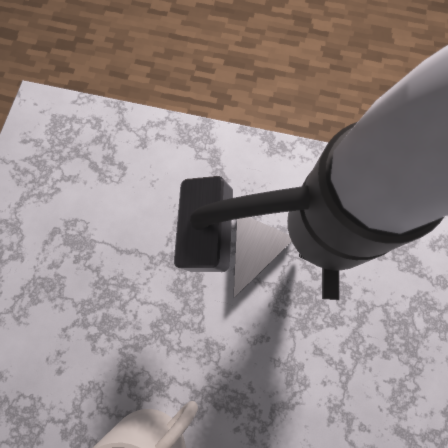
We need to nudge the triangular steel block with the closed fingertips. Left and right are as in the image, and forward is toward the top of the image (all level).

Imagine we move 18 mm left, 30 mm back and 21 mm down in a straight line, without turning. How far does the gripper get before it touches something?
About 31 mm
